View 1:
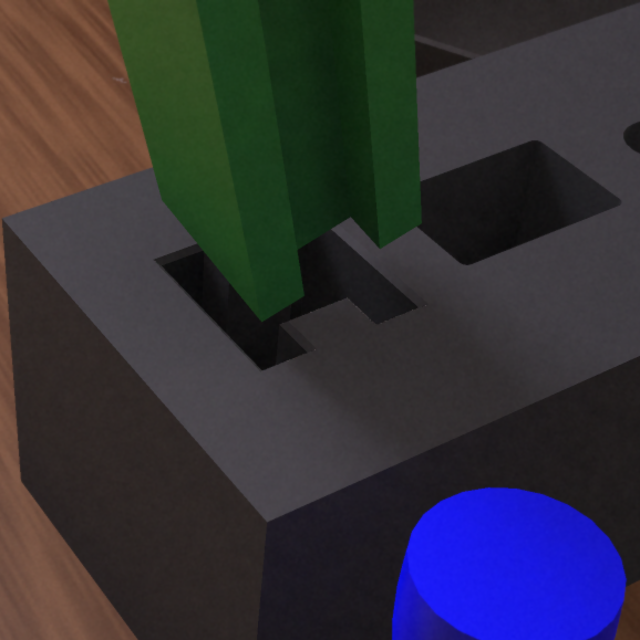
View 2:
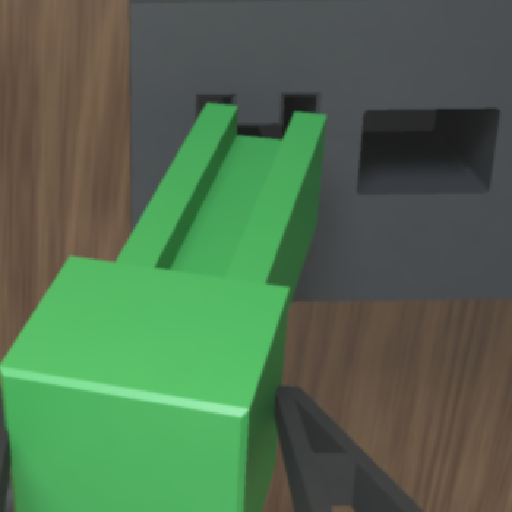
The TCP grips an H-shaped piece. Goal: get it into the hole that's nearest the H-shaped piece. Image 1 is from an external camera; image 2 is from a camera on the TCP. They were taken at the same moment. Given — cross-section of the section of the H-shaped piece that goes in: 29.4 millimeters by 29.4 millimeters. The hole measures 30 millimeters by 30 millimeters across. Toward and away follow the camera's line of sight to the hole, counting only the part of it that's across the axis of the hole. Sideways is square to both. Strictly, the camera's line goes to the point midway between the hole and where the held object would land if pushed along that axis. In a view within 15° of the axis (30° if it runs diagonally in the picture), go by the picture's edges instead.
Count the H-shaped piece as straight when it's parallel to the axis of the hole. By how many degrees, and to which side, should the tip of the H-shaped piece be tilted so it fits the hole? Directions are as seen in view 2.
19° to the left
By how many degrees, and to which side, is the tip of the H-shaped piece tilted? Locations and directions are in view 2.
19° to the right
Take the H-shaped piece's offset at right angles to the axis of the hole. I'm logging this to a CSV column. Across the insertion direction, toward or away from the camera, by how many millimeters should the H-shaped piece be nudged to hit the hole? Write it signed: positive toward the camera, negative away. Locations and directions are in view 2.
-2
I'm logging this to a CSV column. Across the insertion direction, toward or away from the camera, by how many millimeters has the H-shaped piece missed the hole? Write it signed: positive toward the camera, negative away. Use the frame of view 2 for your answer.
2
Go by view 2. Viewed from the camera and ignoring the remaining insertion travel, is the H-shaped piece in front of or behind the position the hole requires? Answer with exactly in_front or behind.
in_front
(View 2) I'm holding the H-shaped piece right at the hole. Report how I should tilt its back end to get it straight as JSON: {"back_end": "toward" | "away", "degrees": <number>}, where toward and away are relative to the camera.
{"back_end": "toward", "degrees": 2}
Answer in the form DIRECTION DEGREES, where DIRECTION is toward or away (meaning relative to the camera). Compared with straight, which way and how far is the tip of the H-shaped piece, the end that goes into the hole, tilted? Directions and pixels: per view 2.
toward 2
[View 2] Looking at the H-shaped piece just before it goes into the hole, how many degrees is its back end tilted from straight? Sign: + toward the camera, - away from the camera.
-2°
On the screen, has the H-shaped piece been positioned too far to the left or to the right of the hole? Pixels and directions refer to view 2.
It has been positioned too far to the right.
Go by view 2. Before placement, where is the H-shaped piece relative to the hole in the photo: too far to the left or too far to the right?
It's too far to the right.
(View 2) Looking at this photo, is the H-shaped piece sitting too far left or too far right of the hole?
It's sitting too far right.
